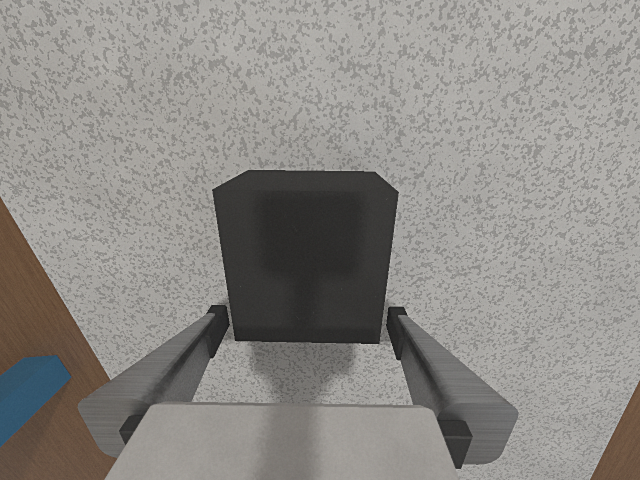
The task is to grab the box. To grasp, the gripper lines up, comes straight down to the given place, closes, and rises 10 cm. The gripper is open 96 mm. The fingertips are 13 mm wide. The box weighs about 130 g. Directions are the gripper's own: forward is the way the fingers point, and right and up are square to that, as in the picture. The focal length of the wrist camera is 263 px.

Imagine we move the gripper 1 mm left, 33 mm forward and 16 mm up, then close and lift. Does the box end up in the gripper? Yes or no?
Yes

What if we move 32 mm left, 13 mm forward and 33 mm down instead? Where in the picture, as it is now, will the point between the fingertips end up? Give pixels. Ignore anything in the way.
(263, 341)

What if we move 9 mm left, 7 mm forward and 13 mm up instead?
(292, 291)

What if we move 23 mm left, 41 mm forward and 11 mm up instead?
(278, 267)
